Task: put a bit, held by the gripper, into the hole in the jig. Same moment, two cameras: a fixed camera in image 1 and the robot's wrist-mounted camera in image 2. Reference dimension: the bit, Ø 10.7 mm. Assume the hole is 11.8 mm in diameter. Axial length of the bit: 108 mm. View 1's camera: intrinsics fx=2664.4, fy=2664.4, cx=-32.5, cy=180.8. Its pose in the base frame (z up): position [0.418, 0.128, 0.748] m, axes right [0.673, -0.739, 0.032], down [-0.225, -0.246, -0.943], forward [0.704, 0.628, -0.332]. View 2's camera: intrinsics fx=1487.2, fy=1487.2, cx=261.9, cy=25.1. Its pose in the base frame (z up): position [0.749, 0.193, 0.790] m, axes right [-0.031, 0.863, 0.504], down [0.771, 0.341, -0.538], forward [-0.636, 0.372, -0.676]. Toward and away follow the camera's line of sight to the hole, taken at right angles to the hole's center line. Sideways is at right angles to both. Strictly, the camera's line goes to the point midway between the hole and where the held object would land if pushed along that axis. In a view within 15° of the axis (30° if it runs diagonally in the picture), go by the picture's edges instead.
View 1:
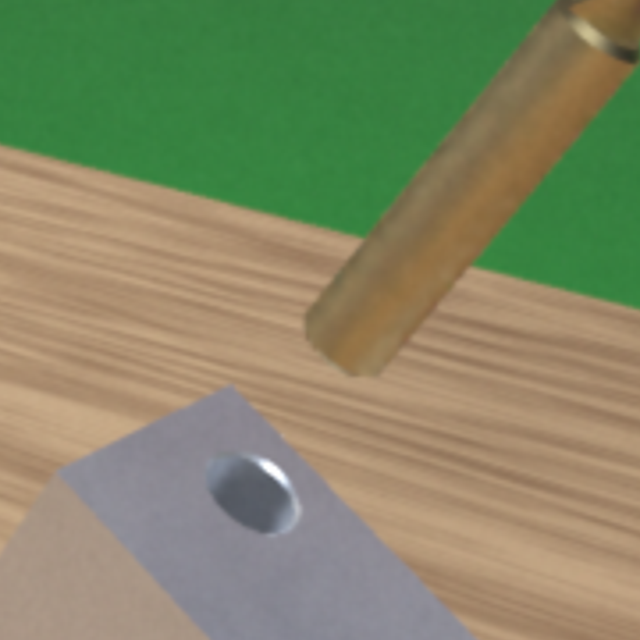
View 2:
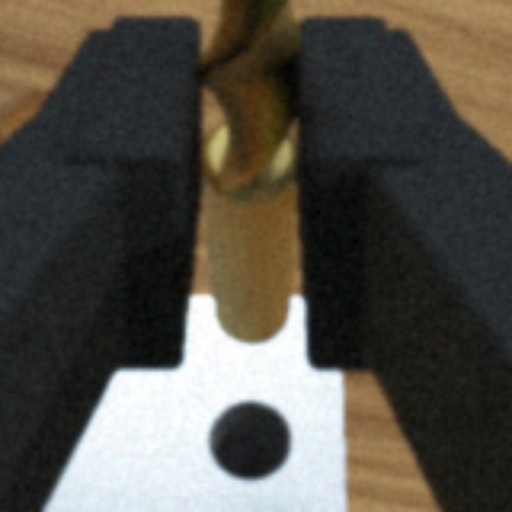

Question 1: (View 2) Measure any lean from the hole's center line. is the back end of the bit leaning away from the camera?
no

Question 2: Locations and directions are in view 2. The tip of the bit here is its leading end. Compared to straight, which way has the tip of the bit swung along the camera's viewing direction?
Away from the camera

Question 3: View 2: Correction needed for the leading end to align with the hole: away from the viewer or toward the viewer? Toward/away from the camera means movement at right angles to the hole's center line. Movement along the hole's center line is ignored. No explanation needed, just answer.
toward

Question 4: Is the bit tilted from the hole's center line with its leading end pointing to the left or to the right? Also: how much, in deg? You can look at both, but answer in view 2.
0°

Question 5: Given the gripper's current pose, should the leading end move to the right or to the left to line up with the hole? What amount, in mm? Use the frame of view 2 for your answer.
0.2 mm left
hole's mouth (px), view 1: (252, 491)
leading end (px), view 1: (337, 349)
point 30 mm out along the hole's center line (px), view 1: (377, 324)
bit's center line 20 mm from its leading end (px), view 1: (442, 221)
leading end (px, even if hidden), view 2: (252, 310)
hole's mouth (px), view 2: (250, 439)
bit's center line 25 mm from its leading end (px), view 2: (251, 239)
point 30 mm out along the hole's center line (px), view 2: (250, 346)
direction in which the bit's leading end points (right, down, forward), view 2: [0.00, 0.51, 0.86]
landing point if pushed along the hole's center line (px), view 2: (251, 400)
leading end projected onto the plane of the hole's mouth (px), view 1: (221, 507)

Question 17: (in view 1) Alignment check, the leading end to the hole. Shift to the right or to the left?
right

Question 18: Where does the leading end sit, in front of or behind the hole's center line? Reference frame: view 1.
in front

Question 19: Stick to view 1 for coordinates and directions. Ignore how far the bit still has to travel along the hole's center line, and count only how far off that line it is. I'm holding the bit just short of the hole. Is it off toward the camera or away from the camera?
It's off toward the camera.
